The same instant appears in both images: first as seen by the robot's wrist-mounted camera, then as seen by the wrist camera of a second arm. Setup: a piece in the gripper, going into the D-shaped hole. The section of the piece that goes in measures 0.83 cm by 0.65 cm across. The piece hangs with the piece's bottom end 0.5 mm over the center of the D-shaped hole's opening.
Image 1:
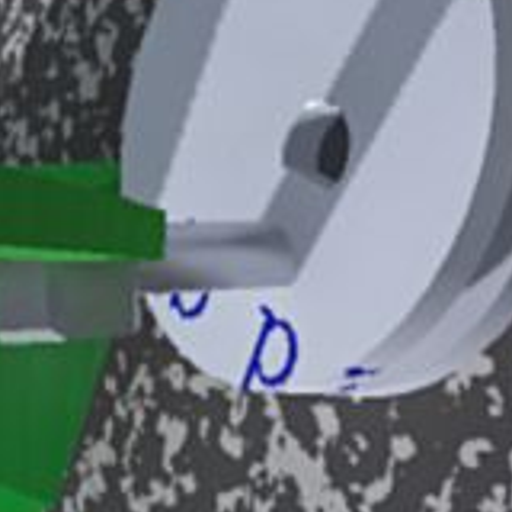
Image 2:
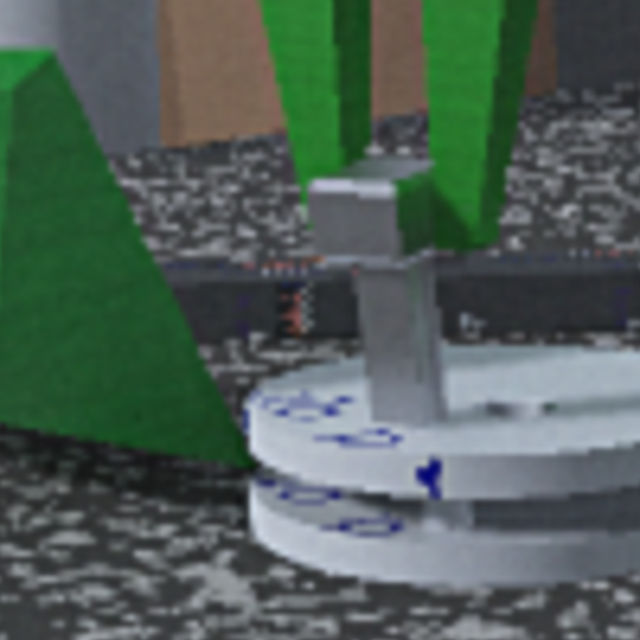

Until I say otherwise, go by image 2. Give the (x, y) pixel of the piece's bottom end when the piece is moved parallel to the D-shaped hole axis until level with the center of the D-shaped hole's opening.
(409, 421)
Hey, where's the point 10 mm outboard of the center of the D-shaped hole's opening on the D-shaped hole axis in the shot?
(509, 319)
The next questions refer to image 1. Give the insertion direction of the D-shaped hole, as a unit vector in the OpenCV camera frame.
[0.74, 0.02, 0.67]
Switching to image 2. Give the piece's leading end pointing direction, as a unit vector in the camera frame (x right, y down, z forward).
[0.12, 0.96, 0.27]
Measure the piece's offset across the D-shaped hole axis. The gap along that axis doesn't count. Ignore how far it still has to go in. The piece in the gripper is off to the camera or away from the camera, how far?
To the camera, 5.0 mm.
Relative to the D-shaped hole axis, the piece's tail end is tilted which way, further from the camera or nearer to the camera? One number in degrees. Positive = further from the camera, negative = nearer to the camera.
-5.6
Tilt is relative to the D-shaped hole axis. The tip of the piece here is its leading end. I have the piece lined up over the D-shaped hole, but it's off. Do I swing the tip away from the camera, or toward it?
Toward the camera.
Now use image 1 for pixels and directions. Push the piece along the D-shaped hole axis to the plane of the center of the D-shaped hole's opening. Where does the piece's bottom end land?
(269, 264)
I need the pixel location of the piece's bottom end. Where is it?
(265, 263)
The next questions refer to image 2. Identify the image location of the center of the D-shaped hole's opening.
(511, 409)
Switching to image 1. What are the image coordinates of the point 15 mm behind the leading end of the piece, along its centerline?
(138, 268)
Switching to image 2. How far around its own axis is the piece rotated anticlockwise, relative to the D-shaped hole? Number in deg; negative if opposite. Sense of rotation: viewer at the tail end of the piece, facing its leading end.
27.0
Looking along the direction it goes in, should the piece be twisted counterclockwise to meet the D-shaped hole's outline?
No.
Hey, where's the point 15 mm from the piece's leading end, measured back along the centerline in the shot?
(394, 283)
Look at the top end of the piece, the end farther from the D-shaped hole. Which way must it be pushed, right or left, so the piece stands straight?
Right
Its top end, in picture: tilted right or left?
left
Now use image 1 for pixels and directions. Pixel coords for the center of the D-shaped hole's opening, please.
(314, 150)
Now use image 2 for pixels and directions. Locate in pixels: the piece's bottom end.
(409, 417)
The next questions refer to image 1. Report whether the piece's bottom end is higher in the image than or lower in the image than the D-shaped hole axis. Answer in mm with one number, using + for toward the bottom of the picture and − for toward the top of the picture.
11.5
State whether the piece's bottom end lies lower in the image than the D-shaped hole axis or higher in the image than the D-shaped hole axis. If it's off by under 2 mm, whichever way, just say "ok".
Lower
